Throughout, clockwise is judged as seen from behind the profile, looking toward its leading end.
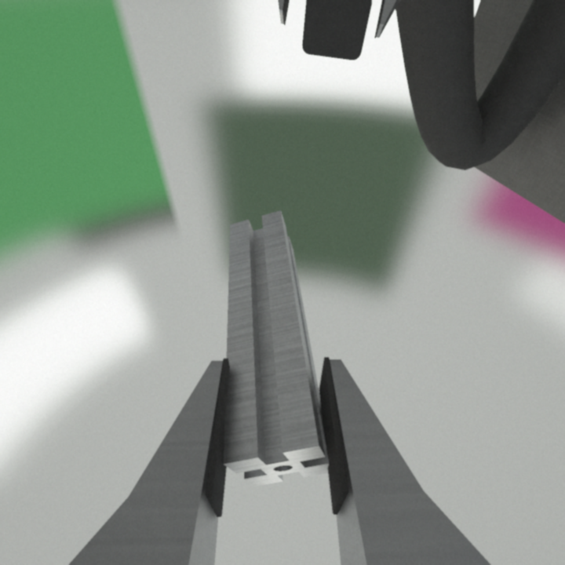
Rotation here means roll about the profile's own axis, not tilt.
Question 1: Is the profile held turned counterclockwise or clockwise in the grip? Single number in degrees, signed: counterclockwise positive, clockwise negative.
+15
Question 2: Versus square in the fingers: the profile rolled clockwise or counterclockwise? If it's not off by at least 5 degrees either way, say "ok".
Counterclockwise
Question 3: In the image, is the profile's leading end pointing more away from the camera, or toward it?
Away
